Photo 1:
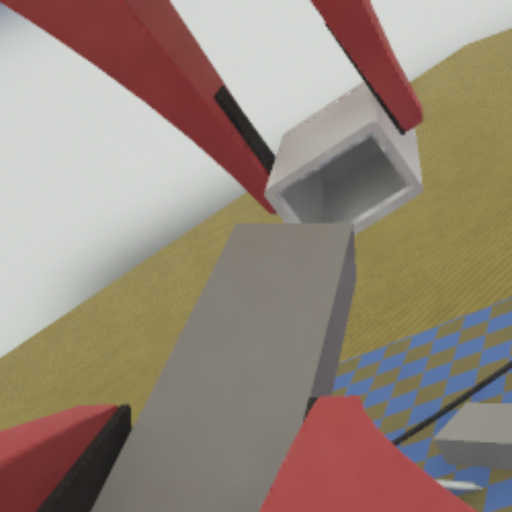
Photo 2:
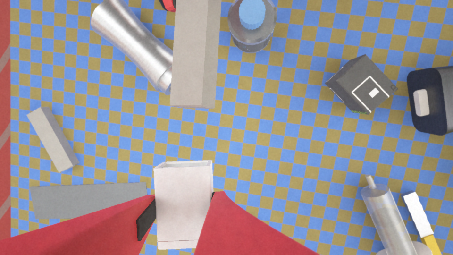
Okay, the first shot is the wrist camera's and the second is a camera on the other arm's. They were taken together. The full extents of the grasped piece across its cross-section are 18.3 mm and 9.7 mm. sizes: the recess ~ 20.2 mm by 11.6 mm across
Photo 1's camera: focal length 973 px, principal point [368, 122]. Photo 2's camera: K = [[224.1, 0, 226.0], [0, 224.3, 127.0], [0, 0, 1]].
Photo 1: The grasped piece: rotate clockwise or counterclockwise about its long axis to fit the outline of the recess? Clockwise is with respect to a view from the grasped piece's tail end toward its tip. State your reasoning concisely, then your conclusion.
Across its tip, its midline runs from [243, 249] to [352, 249]
Matched to the recess, that would run from [253, 274] to [342, 223]
So it's rolled about 31° clockwise
Answer: counterclockwise
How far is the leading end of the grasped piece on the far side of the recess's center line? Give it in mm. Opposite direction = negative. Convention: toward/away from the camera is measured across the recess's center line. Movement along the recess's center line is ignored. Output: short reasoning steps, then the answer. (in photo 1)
Photo 1: tip at [297, 249], recess at [343, 191]
Photo 2: tip at [192, 107], recess at [184, 163]
Let g be the gap along the axis, d the offset away from photo 1's camera, and s the offset to the right in photo 1
s ≈ -6.3 mm
In photo 1 it looks 9.7 mm out along the axis: 0.35 g + 0.94 d + 0.05 s = 9.7
In photo 2 it looks 25.0 mm out along the axis: 0.98 g + 0.1 d + 0.14 s = 25.0
Solving: g = 26.3 mm, d = 0.9 mm
Answer: 0.9
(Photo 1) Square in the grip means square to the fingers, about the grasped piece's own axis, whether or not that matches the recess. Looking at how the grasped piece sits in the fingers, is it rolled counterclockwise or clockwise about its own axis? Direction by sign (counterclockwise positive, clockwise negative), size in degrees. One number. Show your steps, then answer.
Across its tip, its midline runs from [243, 249] to [352, 249]
Square in the fingers, that would run from [243, 249] to [352, 249]
So it's rolled about 0°
Answer: 0
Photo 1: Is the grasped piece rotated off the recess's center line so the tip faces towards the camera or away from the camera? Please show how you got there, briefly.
If it were straight, the grasped piece would be seen about 24° from end-on
It's seen about 29° from end-on
Its tail end leans 29 - 24 = 5° away from the camera, so its tip points towards the camera
Answer: towards
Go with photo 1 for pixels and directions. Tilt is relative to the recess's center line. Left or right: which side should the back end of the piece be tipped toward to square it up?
Right
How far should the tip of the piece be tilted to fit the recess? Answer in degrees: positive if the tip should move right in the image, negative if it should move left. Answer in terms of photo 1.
-4°
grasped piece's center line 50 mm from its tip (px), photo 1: [222, 464]
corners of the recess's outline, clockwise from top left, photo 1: [279, 195], [371, 136], [407, 187], [316, 244]
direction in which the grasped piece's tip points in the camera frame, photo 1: [0.09, -0.34, 0.93]
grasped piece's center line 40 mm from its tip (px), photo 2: [197, 18]
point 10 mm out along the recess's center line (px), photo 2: [183, 142]
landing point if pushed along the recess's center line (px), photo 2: [194, 164]
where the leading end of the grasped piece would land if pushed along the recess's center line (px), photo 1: [308, 191]
